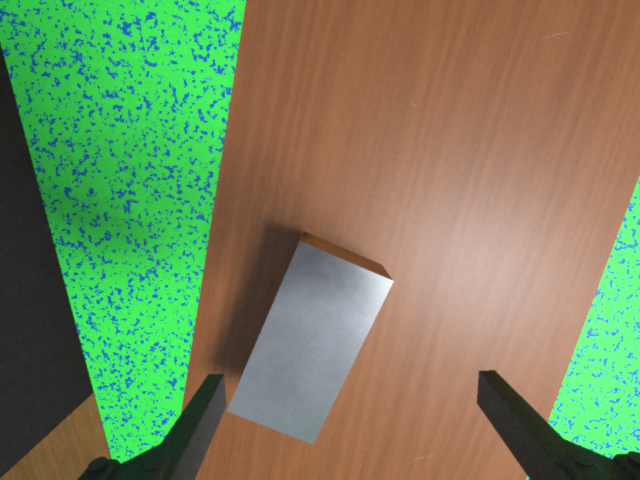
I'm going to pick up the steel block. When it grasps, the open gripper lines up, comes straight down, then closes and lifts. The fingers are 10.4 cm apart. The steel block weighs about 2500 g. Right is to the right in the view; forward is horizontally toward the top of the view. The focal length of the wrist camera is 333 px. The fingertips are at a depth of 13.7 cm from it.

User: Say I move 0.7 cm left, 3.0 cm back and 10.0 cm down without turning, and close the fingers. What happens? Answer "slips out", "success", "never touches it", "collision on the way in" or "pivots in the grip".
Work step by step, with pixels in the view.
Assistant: Open fingertips: (257, 343) and (400, 340)
Their height above the table: 1.1 cm
Way in: a finger hits the steel block at (241, 376).
Answer: collision on the way in

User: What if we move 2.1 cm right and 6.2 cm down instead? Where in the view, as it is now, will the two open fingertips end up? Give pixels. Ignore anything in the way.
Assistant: (290, 326) and (465, 323)

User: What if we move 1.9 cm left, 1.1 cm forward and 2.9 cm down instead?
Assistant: (204, 333) and (414, 330)

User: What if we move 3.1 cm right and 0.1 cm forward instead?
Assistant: (299, 389) and (553, 385)

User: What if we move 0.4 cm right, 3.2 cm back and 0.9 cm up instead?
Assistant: (233, 477) and (492, 474)

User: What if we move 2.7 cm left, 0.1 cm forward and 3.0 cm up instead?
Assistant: (116, 442) and (436, 439)
